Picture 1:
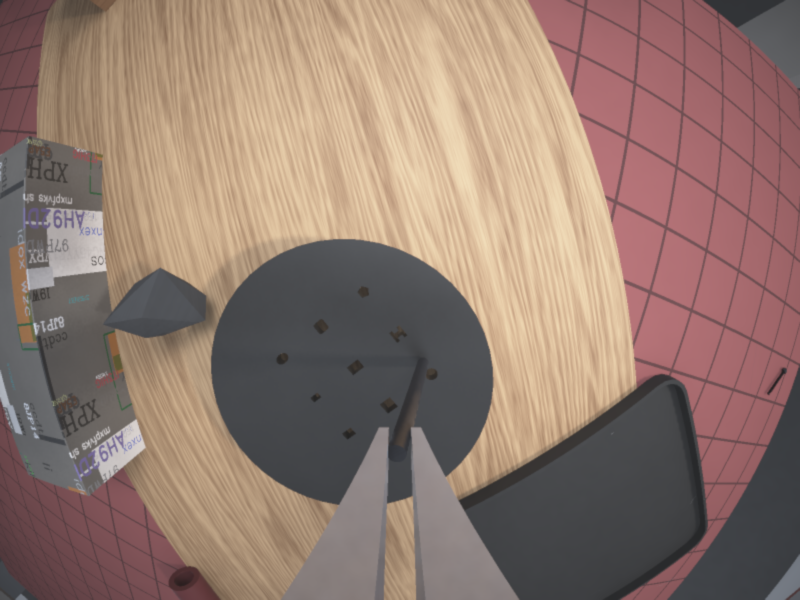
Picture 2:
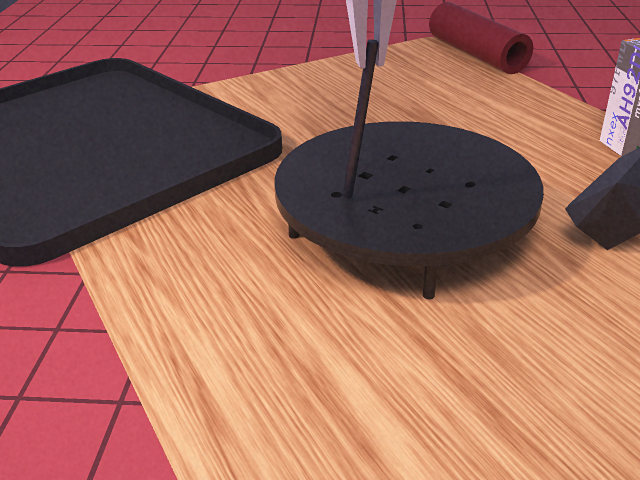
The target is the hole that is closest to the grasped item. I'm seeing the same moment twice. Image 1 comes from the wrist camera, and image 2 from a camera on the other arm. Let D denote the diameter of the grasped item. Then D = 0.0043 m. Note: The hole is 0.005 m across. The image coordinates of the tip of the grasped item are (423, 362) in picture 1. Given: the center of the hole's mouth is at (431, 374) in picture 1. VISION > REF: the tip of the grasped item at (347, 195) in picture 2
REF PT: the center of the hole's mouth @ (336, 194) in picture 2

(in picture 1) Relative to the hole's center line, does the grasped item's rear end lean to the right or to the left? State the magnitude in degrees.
Left, 7.7°
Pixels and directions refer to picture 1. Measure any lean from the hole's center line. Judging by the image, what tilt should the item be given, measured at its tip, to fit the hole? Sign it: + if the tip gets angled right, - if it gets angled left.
-7.7°
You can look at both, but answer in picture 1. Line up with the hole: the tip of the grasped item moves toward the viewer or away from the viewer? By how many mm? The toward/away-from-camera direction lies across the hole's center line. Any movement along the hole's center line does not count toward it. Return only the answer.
Away, 6.0 mm
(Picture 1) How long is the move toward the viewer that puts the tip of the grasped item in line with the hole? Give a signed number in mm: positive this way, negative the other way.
-6.0
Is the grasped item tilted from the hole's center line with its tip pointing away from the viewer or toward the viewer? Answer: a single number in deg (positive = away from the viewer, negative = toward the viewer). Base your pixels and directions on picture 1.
2.4
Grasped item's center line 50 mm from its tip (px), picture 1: (406, 419)
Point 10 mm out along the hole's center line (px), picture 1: (433, 383)
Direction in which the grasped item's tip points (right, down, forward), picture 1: [0.14, -0.13, 0.98]
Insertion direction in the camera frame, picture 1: [0.00, -0.14, 0.99]
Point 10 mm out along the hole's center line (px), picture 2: (336, 174)
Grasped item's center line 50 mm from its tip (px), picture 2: (366, 84)
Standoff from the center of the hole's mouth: 2.0 mm
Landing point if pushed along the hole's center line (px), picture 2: (347, 199)
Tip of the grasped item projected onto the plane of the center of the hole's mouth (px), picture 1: (422, 361)
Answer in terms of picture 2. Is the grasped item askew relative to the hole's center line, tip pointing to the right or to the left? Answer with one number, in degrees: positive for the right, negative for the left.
-8.0
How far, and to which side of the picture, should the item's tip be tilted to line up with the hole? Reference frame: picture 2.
8.0° to the right
